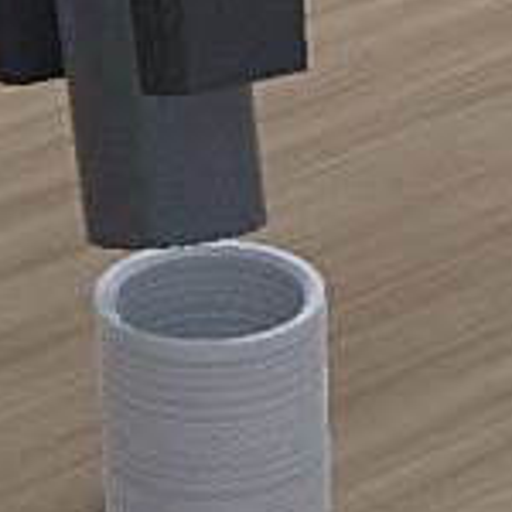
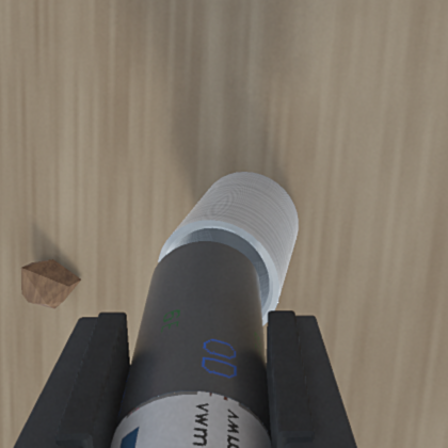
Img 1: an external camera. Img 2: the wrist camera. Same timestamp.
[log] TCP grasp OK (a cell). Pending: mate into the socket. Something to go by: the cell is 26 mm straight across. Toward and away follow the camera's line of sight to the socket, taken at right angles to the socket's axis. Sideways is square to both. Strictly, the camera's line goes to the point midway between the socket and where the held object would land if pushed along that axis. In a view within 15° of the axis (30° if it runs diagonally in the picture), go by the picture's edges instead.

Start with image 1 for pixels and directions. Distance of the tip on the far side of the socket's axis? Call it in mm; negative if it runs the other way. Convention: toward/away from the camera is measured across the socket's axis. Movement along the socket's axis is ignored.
-3

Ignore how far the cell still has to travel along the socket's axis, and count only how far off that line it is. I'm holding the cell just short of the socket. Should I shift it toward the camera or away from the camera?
I should shift it away from the camera.

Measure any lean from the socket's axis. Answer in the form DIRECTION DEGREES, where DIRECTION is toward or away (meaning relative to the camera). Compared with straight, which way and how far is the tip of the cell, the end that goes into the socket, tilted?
toward 16.1

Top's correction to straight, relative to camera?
16.1° toward the camera.

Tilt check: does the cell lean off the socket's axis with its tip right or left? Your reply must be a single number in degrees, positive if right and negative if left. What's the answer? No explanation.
4.3

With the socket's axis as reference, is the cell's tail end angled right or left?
left

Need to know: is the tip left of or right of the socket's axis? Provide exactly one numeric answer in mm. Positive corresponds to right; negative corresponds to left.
-4

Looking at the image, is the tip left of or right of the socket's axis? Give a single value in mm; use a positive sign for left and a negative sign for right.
4
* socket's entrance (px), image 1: (209, 291)
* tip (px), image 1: (177, 232)
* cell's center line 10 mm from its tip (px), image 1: (169, 163)
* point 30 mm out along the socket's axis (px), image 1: (201, 102)
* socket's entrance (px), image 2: (216, 280)
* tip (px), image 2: (205, 287)
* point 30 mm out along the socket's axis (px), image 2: (173, 362)
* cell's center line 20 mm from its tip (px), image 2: (199, 357)
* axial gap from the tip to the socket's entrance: 11 mm
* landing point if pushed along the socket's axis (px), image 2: (218, 262)
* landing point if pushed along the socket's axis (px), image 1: (180, 301)
